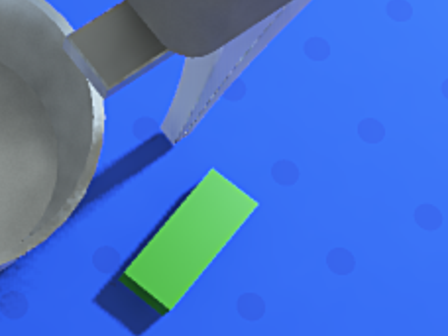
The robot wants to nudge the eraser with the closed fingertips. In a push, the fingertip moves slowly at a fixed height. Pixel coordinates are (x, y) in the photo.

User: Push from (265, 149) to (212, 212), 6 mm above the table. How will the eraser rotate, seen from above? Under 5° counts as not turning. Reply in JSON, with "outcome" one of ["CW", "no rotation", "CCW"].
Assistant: {"outcome": "no rotation"}
